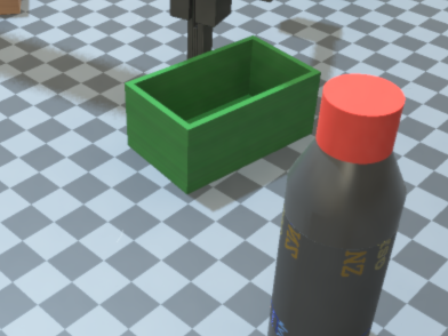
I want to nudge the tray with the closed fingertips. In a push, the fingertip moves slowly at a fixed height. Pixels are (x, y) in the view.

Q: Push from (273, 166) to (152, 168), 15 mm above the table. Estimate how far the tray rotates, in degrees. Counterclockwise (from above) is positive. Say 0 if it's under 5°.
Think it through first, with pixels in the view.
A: In the view, it goes mostly left.
The center of mass is at (222, 115). Projected to the push's height, it's at (221, 120).
The push's line passes below the center of mass.
Pushing left, below the center of mass, turns it clockwise.
Answer: -21
